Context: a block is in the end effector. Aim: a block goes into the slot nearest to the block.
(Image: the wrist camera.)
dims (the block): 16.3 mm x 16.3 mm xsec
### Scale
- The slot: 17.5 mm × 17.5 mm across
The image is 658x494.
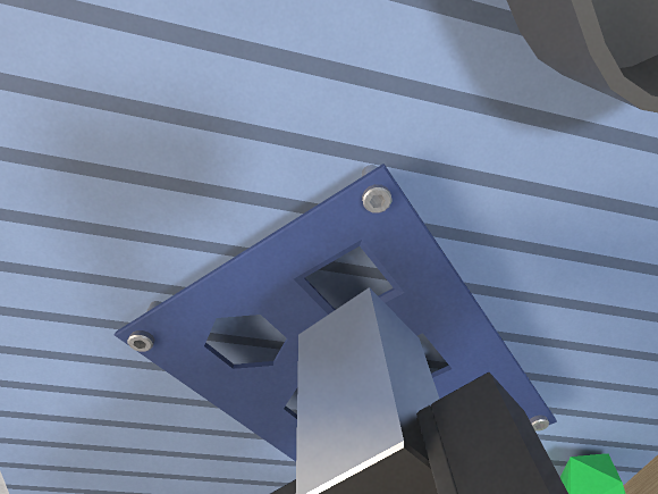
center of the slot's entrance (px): [350, 286]
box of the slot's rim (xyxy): [303, 248, 395, 319]
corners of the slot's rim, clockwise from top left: [303, 280], [359, 248], [395, 291], [341, 319]
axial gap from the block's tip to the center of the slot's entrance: 29 mm
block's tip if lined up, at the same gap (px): [357, 377]
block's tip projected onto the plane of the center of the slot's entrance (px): [351, 248]

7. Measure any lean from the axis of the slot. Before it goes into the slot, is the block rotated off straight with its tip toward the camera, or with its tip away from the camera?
It's rotated with its tip away from the camera.

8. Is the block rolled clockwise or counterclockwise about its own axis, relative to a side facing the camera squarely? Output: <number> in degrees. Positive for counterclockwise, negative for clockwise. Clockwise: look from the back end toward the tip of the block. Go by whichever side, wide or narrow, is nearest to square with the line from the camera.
30

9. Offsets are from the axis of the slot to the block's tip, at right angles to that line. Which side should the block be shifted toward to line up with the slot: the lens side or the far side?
the far side

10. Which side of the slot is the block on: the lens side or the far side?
the lens side

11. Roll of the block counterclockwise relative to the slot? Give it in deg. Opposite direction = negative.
4

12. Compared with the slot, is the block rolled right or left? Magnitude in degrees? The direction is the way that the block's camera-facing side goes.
left, 4°
